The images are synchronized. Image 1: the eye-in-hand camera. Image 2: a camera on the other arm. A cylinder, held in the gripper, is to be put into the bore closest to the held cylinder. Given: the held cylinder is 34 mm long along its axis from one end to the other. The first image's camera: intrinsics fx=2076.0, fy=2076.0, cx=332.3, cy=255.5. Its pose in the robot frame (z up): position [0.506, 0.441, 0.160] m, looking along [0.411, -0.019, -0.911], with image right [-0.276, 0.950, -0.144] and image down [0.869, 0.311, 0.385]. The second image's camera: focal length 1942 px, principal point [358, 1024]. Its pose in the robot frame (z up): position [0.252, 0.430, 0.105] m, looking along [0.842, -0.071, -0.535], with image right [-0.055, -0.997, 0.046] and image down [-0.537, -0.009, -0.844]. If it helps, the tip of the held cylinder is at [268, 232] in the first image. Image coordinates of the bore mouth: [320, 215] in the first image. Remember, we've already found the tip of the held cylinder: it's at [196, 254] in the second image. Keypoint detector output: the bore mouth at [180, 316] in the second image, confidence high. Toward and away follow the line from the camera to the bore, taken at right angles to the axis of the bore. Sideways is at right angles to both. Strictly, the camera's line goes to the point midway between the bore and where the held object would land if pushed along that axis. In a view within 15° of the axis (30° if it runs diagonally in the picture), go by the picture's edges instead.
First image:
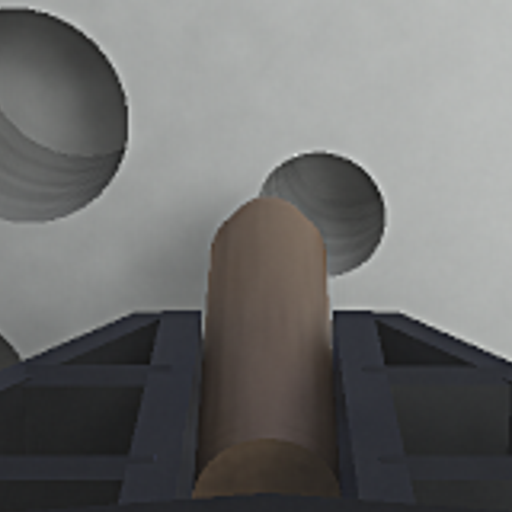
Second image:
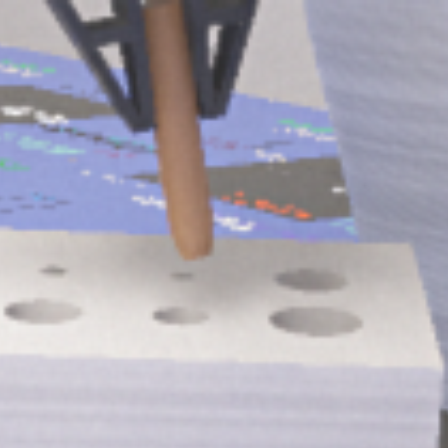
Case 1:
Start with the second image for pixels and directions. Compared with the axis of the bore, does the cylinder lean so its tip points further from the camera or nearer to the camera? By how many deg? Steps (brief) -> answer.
If it were straight, the cylinder would be seen about 74° from end-on
It's seen about 76° from end-on
Its rear end leans 76 - 74 = 2° further from the camera, so its tip points nearer to the camera
Answer: 2 deg nearer
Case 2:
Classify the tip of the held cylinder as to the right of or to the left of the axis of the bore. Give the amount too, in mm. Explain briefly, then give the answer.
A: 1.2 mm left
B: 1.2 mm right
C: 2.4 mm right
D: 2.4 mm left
Tip at [196, 254], bore at [180, 316]
Gap along the axis ≈ 9.4 mm
Pushed straight in, it lands at [196, 319]
Its miss has a component of 16.0 px to the right
Scale that way ≈ 6.61 px/mm
Offset = 16.0 / 6.61 = 2.4 mm
Answer: C
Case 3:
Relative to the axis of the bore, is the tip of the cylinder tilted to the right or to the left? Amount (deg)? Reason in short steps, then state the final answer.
Tip at [196, 254]
30 mm back along its center line: [161, 32]
If it were straight, that would be at [196, 32]
The difference has a component of 34.8 px to the left
At about 7.2 px/mm, that's 34.8 / 7.2 = 4.8 mm
Its rear end leans asin(4.8 / 30) = 9° that way, so its tip points to the right
Answer: 9 deg right
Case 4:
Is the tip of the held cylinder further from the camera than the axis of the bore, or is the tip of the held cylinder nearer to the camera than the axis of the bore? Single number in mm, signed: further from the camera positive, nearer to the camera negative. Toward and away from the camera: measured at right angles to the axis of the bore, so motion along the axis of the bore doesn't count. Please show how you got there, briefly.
The second image: tip at [196, 254], bore at [180, 316]
The first image: tip at [268, 232], bore at [320, 215]
Let g be the gap along the axis, d the offset away from the second image's camera, and s the offset to the right in the second image
s ≈ 2.4 mm
In the second image it looks 8.7 mm out along the axis: 0.96 g + 0.3 d = 8.7
In the first image it looks 2.2 mm out along the axis: 0.32 g + 0.94 d + 0.11 s = 2.2
Solving: g = 9.4 mm, d = -1.1 mm
Answer: -1.1
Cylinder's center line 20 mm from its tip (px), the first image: [267, 374]
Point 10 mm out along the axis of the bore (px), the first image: [299, 264]
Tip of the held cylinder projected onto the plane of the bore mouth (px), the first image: [289, 188]
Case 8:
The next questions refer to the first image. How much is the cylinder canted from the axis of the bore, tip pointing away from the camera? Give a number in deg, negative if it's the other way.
0
